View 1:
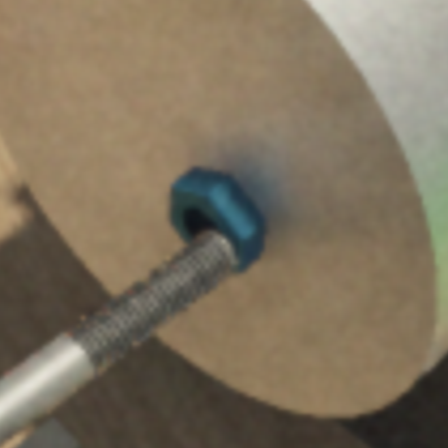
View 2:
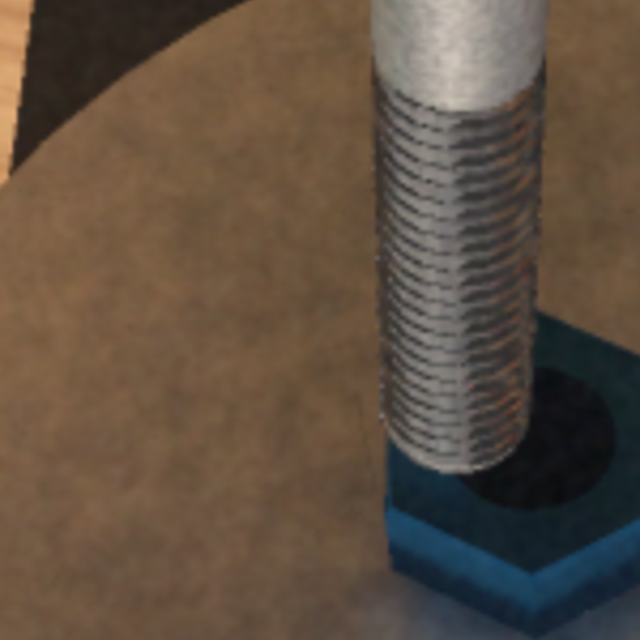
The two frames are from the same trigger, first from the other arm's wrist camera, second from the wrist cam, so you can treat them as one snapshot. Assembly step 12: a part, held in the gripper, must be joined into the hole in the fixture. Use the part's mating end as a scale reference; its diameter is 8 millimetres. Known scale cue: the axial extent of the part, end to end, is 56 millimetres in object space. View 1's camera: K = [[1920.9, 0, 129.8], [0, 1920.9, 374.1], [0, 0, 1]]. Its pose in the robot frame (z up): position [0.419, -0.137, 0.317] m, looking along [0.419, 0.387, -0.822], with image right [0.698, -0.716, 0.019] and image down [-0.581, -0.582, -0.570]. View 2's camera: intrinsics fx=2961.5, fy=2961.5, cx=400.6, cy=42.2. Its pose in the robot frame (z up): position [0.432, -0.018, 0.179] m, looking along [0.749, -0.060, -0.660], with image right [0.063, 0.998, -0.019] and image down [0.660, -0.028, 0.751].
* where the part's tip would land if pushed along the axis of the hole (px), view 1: (221, 251)
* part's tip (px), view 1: (220, 252)
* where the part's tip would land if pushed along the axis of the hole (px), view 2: (456, 415)

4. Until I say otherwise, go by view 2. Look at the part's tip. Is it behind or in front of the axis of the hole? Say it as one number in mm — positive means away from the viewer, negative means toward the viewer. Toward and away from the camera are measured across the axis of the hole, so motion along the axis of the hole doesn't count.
1.6
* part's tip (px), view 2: (456, 411)
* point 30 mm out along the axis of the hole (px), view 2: (509, 55)
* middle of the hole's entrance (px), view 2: (530, 437)
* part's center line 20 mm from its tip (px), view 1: (121, 324)
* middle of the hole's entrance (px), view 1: (203, 231)
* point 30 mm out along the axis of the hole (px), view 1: (60, 346)
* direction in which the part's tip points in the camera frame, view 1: [0.74, -0.55, 0.40]
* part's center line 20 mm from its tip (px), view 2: (458, 169)

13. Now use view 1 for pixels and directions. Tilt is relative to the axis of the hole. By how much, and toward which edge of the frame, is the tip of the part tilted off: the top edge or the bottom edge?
3° toward the bottom edge

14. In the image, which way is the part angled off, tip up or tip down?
Tip down
